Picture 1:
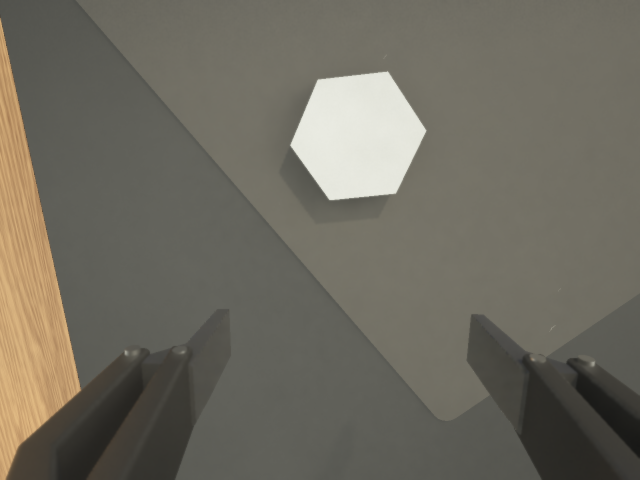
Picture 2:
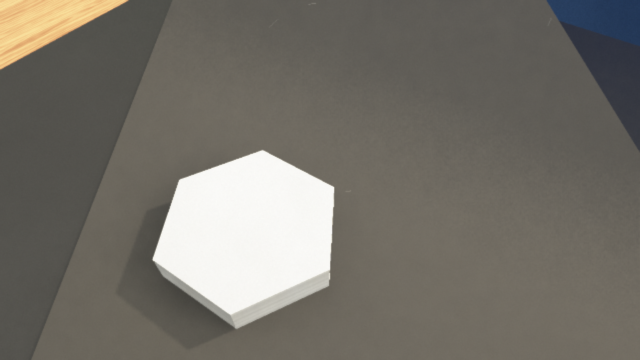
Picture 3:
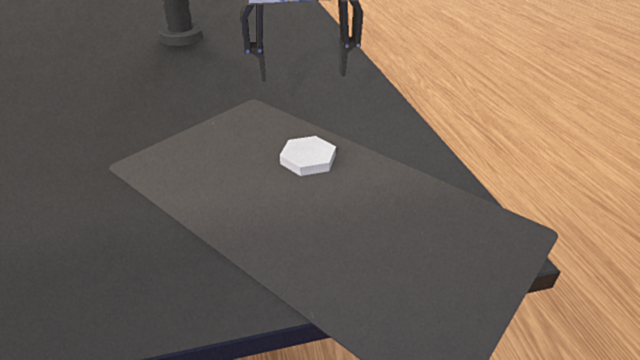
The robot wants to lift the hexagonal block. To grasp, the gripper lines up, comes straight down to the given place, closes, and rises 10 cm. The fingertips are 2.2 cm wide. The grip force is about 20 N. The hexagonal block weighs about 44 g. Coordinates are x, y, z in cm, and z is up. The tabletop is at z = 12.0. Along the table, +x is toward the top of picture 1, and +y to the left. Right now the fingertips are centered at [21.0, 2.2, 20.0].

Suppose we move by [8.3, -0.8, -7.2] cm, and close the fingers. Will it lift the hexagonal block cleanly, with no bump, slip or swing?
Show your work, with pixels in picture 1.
Open fingertips: [268, 141] and [449, 143]
Their height above the table: 0.8 cm
Way in: clear.
The fingers overlap it by 0.5 cm from their tips.
Width at the pads: 7.4 cm
Once gripped, the pads press on it head-on.
Weight: about 44 g
Center of mass: [356, 138], 0.2 cm horizontally from the middle of where it's gripped
The pads can hold that.
Answer: Yes
